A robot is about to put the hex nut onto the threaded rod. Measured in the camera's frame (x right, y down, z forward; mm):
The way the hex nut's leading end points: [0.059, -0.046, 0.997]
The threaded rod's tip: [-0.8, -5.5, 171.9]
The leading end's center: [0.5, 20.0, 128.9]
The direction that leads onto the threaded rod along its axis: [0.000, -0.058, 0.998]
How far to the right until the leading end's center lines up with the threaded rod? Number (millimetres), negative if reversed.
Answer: -1.3
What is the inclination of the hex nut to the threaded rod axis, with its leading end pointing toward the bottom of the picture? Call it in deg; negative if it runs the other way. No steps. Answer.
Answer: +1
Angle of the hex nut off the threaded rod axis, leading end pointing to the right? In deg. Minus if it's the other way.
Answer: +3
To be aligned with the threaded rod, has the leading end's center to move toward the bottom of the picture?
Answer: No
